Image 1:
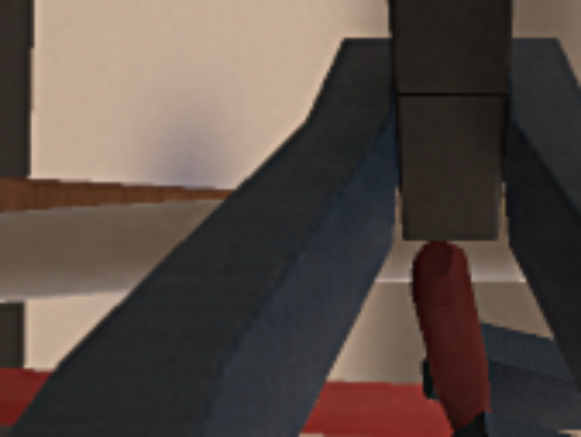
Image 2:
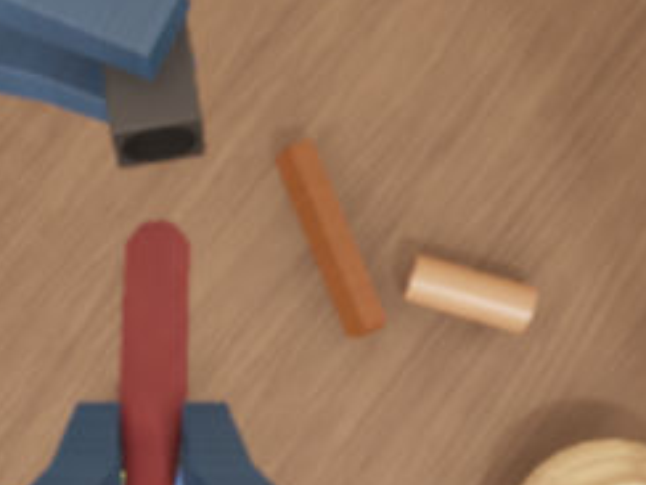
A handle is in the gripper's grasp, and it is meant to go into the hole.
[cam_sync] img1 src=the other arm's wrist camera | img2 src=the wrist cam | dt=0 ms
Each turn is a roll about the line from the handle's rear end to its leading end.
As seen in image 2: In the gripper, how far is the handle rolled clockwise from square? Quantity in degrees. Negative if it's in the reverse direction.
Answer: -9
